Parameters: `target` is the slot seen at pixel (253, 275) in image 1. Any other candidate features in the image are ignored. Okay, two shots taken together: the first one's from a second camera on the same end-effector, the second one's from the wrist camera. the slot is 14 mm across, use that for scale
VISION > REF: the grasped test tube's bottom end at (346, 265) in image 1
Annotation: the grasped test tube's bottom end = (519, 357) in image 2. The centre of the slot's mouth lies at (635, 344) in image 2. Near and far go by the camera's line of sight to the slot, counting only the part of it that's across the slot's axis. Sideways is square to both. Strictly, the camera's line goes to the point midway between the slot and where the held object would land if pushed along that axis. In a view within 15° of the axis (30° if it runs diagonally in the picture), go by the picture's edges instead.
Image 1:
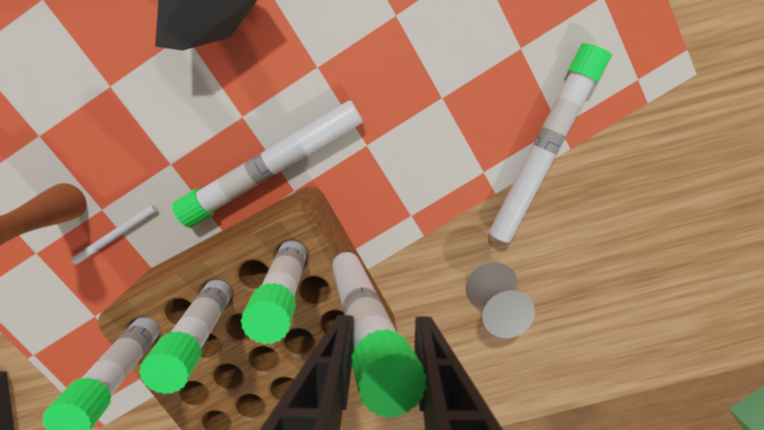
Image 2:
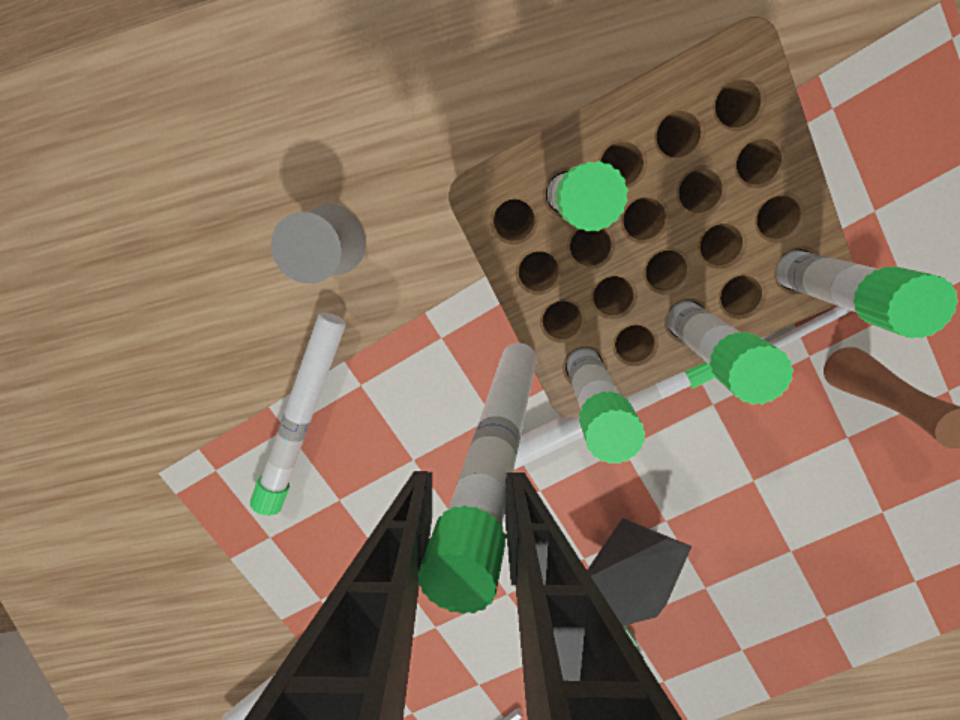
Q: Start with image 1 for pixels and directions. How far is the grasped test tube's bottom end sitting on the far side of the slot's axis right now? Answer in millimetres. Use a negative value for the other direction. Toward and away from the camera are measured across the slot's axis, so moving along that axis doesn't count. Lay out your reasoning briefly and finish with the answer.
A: Image 1: tip at (346, 265), slot at (253, 275)
Image 2: tip at (519, 357), slot at (635, 344)
Let g be the gap along the axis, d the offset away from image 1's camera, and s the offset to the right in image 1
s ≈ 37.3 mm
In image 1 it looks -21.2 mm out along the axis: 0.46 g + 0.87 d - 0.17 s = -21.2
In image 2 it looks -20.9 mm out along the axis: 0.35 g - 0.47 d - 0.81 s = -20.9
Solving: g = 2.1 mm, d = -18.2 mm
Answer: -18.2
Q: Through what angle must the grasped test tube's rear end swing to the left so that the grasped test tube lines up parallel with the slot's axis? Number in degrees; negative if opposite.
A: 5
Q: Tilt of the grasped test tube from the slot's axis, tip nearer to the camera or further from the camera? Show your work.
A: Tip at (346, 265)
50 mm back along its center line: (361, 304)
If it were straight, that would be at (341, 323)
The difference has a component of 22.9 px nearer to the camera
At about 2.68 px/mm, that's 22.9 / 2.68 = 8.5 mm
Its rear end leans asin(8.5 / 50) = 10° that way, so its tip points further from the camera
Answer: further
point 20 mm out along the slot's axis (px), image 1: (242, 296)
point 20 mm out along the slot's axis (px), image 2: (649, 362)
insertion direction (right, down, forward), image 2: [0.06, -0.30, 0.95]
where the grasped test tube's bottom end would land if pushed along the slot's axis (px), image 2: (519, 355)
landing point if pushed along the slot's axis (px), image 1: (346, 263)
